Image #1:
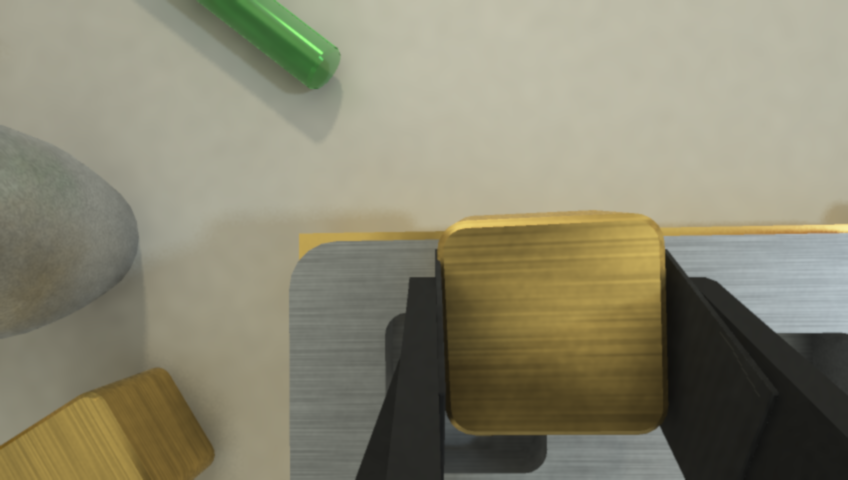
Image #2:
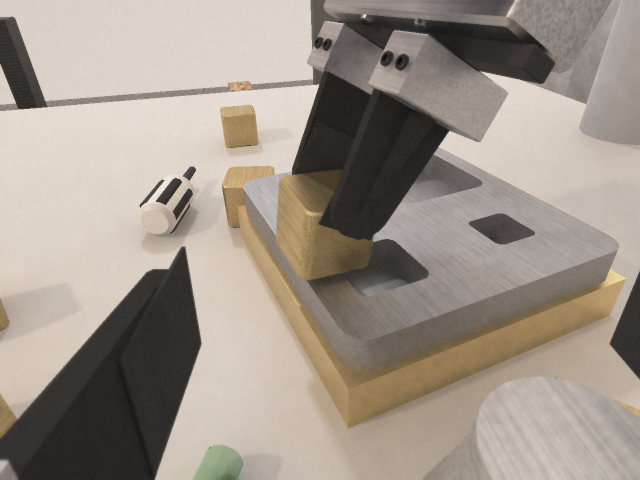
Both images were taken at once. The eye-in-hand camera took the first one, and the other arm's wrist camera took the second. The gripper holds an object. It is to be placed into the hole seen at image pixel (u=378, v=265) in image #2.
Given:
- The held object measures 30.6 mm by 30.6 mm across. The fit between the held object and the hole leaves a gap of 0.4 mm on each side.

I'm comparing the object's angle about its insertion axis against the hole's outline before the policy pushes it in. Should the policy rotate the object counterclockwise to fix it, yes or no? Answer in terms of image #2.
No.
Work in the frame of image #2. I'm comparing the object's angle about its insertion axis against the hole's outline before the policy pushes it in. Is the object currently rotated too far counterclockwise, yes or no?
Yes.
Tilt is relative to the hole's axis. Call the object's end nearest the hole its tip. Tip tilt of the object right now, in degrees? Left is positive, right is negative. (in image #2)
+7°
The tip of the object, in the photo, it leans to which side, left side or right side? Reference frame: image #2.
left
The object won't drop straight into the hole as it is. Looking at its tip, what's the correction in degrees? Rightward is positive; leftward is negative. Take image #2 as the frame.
+7°
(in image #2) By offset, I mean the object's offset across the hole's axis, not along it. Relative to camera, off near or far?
Far
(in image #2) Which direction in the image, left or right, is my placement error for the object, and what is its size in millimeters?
Left, 23.4 mm
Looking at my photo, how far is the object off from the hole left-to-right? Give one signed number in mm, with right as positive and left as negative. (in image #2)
-23.4 mm
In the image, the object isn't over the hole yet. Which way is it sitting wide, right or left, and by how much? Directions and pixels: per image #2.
Left, 23.4 mm
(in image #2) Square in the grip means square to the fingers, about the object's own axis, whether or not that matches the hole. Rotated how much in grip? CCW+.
+3°
